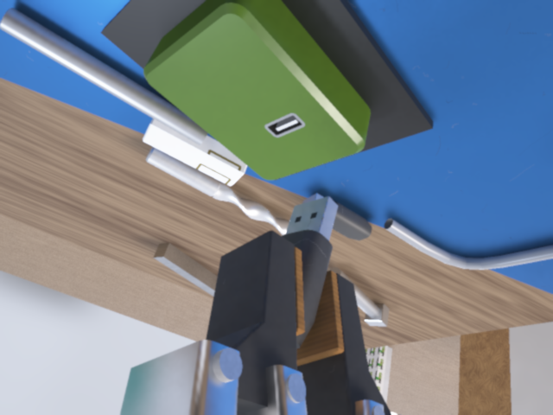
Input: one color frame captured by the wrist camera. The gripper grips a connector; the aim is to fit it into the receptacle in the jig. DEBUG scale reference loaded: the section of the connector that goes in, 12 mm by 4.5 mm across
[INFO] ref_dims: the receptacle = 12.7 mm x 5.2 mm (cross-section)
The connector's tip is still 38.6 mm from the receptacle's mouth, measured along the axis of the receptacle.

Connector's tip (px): (315, 205)
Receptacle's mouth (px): (284, 125)
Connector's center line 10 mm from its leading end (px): (307, 235)
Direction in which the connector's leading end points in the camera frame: [0.28, -0.78, 0.56]
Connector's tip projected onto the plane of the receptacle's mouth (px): (339, 103)
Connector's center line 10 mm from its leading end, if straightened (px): (308, 237)
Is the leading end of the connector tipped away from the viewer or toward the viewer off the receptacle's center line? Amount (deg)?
Away, 4 degrees
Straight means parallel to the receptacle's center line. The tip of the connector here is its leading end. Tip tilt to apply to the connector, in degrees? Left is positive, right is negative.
+3°
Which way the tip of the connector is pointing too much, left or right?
It points too much to the right.
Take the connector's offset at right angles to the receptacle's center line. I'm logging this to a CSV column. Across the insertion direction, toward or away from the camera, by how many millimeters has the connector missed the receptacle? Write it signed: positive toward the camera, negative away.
17.0
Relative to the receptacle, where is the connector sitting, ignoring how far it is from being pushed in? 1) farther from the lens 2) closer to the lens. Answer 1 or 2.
2
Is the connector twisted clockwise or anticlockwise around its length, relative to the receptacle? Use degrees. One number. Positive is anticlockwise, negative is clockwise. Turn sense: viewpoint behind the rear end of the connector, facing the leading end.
0
